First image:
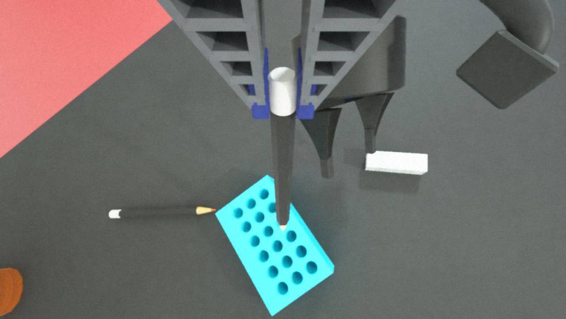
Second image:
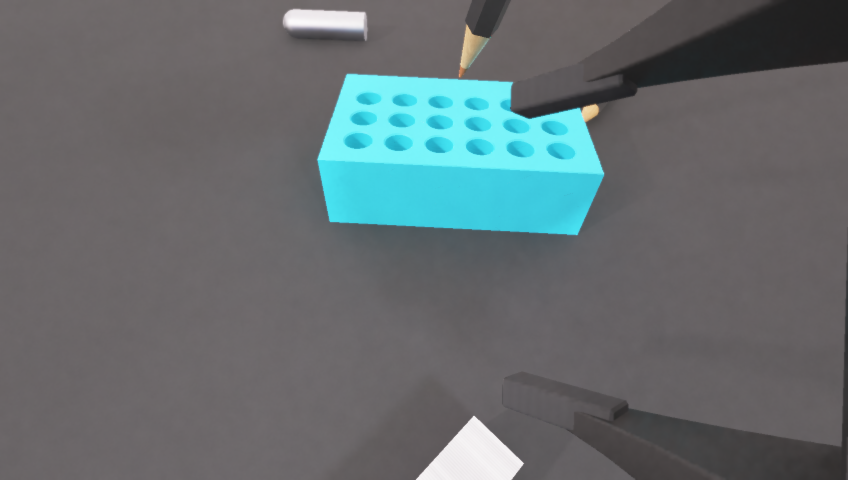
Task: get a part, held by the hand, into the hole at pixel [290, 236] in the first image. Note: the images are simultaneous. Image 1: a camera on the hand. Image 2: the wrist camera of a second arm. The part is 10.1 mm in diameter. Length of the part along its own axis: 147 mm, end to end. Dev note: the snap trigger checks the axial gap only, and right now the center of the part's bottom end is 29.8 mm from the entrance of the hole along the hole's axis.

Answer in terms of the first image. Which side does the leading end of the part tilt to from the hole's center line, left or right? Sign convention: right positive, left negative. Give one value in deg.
-12
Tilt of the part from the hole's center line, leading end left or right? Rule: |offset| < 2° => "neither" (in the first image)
left
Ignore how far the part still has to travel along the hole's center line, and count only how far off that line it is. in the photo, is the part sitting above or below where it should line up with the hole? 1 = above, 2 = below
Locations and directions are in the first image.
1
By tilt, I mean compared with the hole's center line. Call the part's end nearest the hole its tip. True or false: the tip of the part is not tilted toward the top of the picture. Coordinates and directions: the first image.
True
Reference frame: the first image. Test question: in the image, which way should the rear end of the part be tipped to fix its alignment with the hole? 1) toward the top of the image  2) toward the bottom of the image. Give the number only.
2
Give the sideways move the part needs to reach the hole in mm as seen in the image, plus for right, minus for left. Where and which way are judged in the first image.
+0.8 mm
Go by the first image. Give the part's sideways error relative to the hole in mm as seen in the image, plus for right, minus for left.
-0.8 mm
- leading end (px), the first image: (282,230)
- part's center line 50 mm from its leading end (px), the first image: (282,203)
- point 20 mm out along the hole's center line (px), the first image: (286,237)
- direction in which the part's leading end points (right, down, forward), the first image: [0.00, 0.58, 0.82]
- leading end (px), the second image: (460,76)
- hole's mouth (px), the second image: (439,143)
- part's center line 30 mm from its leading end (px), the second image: (490,3)
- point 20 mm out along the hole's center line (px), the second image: (442,97)
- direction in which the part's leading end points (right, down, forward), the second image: [-0.19, 0.30, 0.93]
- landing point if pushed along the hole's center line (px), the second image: (453,148)
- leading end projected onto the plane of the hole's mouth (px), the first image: (289,229)
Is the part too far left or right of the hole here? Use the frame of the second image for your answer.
right
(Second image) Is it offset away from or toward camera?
Toward
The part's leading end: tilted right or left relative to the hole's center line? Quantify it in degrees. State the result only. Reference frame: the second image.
left, 12°
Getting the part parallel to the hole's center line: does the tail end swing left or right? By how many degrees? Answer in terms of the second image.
left, 12°
